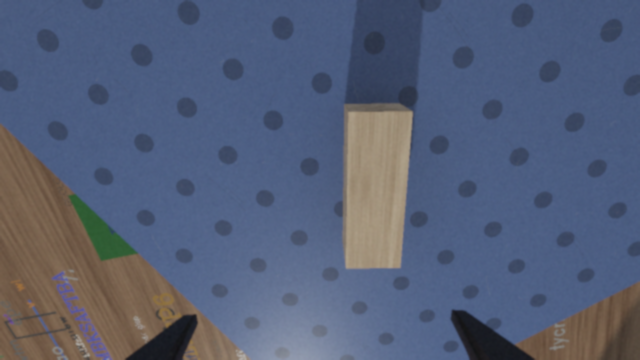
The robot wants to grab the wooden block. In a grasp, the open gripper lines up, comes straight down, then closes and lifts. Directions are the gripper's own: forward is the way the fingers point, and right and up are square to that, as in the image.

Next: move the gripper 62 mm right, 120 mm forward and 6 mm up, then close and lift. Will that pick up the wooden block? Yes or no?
Yes
